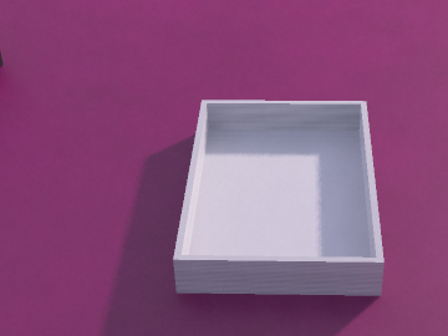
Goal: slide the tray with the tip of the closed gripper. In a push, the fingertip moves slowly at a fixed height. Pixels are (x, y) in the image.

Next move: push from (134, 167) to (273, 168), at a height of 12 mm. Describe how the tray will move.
It slides, and turns clockwise by about 25° (seen from above).

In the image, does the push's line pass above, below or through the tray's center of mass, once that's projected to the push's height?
Above it

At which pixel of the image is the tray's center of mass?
(281, 193)

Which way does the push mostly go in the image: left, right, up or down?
right
